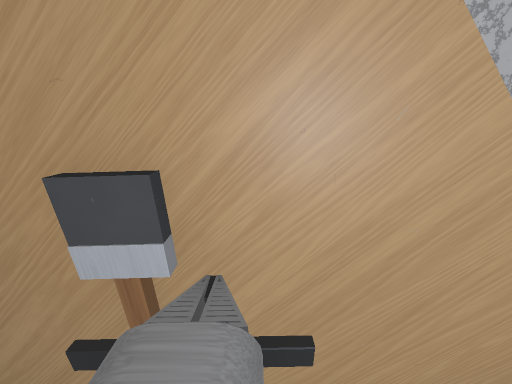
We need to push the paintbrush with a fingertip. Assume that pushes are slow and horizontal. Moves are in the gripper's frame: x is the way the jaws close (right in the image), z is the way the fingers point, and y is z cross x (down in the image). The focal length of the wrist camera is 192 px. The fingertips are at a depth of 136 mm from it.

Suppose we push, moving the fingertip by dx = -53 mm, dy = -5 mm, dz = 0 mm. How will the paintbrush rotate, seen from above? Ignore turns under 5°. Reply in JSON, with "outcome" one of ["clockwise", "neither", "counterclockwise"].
{"outcome": "neither"}

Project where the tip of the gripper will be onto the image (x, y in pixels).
(137, 273)

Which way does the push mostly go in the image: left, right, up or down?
left

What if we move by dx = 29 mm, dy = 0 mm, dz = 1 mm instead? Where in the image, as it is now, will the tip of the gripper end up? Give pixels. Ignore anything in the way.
(254, 275)

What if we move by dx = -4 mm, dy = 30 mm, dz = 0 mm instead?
(213, 309)

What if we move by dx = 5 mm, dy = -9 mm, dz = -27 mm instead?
(211, 299)

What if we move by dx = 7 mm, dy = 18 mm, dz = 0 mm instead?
(225, 296)
